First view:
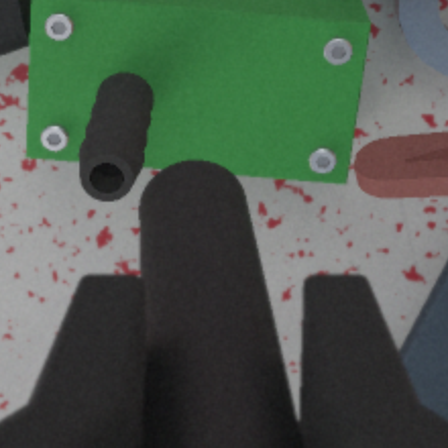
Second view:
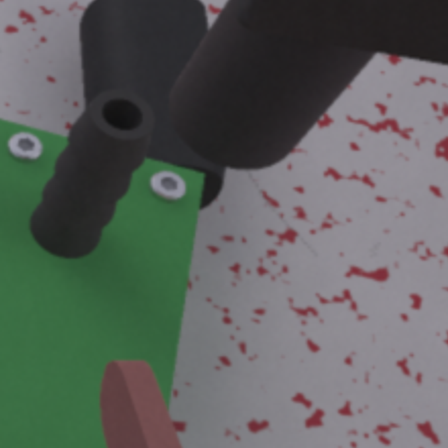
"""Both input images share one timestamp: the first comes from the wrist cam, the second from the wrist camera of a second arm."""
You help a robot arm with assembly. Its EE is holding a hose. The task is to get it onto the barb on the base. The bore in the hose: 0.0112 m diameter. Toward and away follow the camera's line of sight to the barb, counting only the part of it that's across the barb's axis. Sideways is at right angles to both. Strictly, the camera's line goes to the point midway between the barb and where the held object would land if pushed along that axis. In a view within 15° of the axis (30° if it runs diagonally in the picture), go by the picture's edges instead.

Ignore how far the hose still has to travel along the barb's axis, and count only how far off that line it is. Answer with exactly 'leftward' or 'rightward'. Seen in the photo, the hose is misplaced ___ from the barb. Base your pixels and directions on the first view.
rightward
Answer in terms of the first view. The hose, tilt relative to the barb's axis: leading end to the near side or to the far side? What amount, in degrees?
1.6° to the far side
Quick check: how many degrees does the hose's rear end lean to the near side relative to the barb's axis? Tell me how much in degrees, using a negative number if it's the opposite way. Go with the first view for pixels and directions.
1.6
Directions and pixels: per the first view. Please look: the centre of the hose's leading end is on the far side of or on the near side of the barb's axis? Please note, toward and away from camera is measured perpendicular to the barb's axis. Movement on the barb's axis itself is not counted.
Near side
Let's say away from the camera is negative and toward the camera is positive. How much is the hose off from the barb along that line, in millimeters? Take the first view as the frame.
+9.2 mm
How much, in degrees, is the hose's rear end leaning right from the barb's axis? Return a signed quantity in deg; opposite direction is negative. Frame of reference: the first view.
5.5
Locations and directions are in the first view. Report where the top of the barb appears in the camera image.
[106, 178]
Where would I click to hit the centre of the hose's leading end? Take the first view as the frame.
[192, 207]
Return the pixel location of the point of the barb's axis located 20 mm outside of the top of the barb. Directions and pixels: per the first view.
[88, 255]
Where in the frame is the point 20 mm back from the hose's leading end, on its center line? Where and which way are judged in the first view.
[204, 302]
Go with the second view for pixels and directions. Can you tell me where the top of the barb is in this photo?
[122, 114]
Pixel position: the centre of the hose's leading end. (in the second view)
[233, 115]
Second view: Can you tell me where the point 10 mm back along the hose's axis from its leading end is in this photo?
[271, 64]
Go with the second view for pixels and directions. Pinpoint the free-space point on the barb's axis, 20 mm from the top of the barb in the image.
[174, 9]
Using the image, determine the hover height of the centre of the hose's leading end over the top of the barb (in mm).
19.4
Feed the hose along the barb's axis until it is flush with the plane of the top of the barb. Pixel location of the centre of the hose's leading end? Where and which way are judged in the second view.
[173, 211]
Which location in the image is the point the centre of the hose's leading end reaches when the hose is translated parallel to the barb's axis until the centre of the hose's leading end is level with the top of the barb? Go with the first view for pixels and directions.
[197, 137]
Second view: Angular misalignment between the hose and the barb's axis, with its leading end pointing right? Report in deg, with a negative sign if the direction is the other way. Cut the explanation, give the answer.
-2.6
